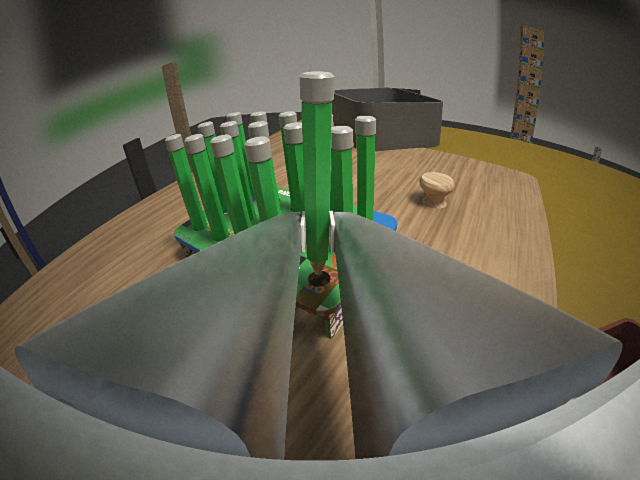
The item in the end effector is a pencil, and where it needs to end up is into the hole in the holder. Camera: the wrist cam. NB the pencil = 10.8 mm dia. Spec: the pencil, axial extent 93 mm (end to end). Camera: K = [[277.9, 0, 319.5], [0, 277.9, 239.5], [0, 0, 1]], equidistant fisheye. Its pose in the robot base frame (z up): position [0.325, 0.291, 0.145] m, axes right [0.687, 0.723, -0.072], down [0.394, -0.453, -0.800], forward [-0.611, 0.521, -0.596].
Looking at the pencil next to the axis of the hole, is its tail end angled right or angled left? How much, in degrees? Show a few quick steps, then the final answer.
Lower end at (318, 278)
50 mm back along its center line: (317, 189)
If it were straight, that would be at (308, 185)
The difference has a component of 8.6 px right
At about 2.62 px/mm, that's 8.6 / 2.62 = 3.3 mm
Its tail end leans asin(3.3 / 50) = 4° that way, so its lower end points left
=> 4 degrees right

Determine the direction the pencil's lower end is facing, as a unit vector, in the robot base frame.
[-0.11, 0.00, -0.99]

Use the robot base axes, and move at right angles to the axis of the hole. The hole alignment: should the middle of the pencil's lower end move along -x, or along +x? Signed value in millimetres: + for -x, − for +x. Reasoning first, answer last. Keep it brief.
Move right ≈ 0.5 mm, along [0.63, 0.78, 0.00]
Move to the far side ≈ 1.2 mm, along [-0.78, 0.63, 0.00]
x: 0.5 × 0.63 + 1.2 × -0.78 = -0.6 mm
=> 0.6

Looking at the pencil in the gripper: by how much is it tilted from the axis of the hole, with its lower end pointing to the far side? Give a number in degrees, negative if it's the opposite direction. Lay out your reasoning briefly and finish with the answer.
Lower end at (318, 278)
50 mm back along its center line: (317, 189)
If it were straight, that would be at (308, 185)
The difference has a component of 4.7 px to the near side
At about 1.13 px/mm, that's 4.7 / 1.13 = 4.2 mm
Its tail end leans asin(4.2 / 50) = 5° that way, so its lower end points to the far side
=> 5

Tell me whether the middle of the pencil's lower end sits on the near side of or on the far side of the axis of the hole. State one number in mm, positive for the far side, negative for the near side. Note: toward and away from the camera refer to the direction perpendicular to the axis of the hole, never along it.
-1.2

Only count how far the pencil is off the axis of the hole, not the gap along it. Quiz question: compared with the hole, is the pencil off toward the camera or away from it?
Toward it

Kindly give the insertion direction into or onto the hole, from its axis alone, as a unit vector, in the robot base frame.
[0.00, 0.00, -1.00]

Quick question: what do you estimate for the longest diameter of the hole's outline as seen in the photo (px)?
23

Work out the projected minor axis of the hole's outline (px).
16

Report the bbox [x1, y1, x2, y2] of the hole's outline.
[307, 270, 330, 286]

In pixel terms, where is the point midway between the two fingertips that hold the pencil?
(317, 223)

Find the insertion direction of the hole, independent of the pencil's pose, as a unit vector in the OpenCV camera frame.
[0.07, 0.80, 0.60]

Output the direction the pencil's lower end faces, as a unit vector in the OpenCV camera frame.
[0.00, 0.75, 0.66]

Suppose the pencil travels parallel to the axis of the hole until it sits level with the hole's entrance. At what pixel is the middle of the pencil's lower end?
(318, 280)

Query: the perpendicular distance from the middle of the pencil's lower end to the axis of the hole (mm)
1.3
